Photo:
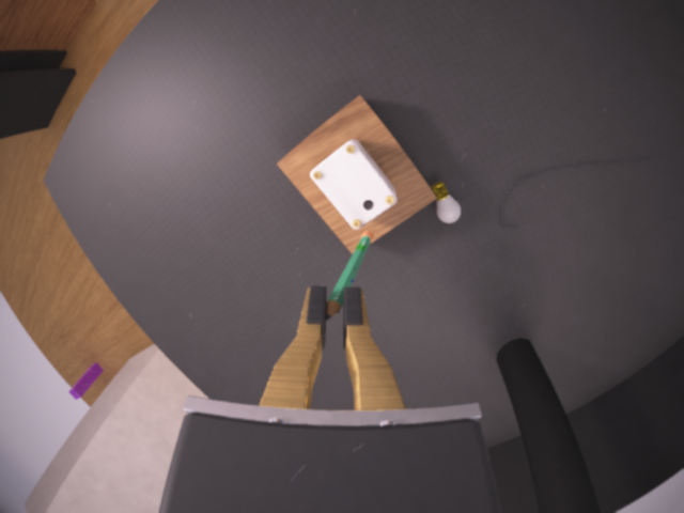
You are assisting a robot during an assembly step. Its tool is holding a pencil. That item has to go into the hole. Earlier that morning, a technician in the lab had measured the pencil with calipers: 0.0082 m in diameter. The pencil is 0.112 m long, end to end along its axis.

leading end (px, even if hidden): (368, 235)
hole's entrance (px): (368, 205)
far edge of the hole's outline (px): (367, 210)
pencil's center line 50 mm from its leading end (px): (355, 262)
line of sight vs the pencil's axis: 21°
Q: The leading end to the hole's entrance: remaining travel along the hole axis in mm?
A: Hard to tell at this size: probably 0 to 13 mm. A closer look would settle it.
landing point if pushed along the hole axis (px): (368, 231)
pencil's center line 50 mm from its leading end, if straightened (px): (365, 264)
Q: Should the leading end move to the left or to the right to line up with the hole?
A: left
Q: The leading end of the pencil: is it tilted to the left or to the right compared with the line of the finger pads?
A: right
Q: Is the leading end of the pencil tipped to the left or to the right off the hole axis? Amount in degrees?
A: right, 7°
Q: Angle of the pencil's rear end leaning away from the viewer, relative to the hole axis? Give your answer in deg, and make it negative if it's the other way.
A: -1
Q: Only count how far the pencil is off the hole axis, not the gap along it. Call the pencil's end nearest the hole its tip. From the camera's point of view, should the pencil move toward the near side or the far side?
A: Toward the near side.
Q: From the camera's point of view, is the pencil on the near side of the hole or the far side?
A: The far side.
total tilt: 8°
